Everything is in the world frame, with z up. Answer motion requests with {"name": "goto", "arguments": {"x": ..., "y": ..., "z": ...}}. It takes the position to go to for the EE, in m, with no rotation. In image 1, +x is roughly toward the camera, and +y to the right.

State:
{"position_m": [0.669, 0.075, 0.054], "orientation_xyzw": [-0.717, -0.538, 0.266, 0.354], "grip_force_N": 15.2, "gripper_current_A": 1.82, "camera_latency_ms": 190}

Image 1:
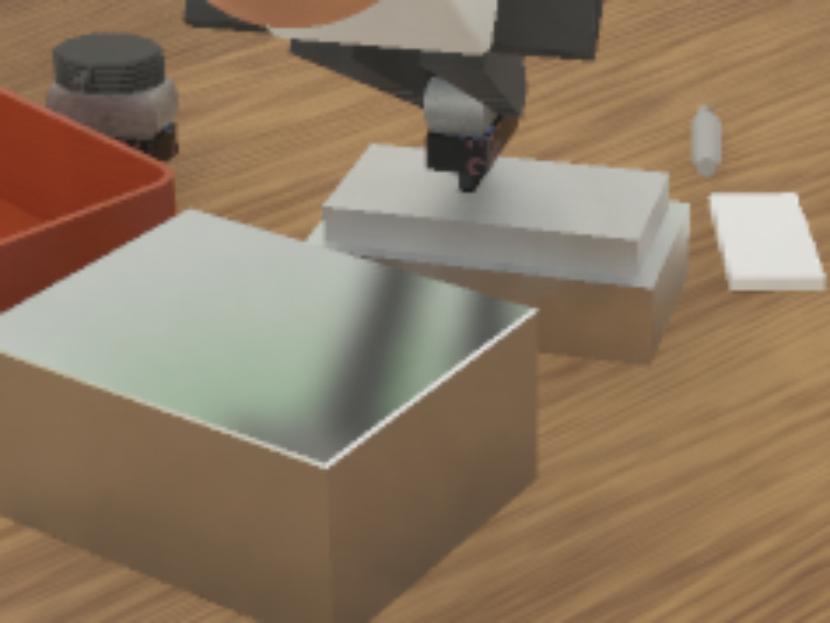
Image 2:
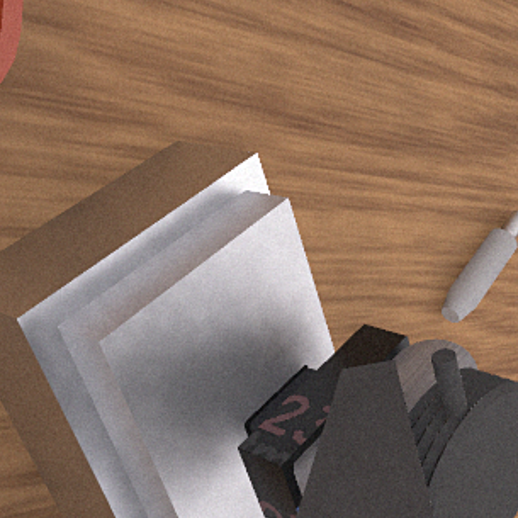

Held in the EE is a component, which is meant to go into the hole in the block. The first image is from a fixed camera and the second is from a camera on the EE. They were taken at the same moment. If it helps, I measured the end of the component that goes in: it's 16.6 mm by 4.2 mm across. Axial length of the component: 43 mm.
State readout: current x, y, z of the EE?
[0.669, 0.075, 0.054]
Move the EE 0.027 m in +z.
{"name": "goto", "arguments": {"x": 0.669, "y": 0.075, "z": 0.081}}
